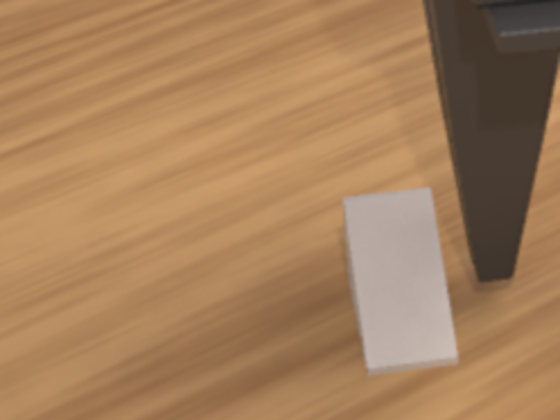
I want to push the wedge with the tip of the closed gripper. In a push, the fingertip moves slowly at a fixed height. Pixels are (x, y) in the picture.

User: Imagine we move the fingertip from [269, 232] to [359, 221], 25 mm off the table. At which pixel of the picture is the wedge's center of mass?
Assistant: [397, 279]

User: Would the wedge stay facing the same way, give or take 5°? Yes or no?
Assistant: No
